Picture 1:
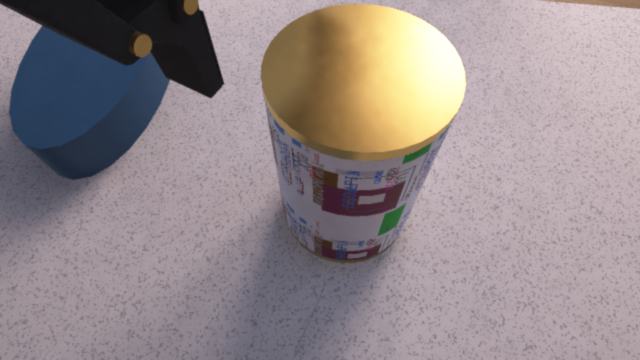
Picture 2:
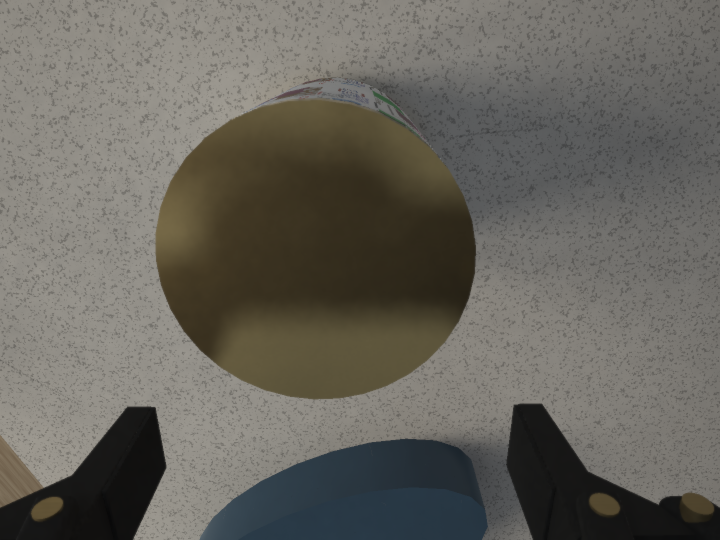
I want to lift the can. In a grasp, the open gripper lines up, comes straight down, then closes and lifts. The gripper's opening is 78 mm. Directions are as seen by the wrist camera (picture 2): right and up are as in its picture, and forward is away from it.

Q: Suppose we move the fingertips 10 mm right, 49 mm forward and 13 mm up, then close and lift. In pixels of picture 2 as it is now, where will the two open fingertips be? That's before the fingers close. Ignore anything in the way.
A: (249, 345) and (495, 344)

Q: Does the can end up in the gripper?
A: No.

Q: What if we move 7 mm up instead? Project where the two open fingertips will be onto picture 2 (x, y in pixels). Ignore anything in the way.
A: (161, 405) and (509, 403)

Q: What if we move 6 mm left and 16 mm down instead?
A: (133, 509) and (481, 506)

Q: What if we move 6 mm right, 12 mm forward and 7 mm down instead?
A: (205, 448) and (520, 446)

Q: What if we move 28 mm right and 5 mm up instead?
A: (286, 417) and (634, 414)
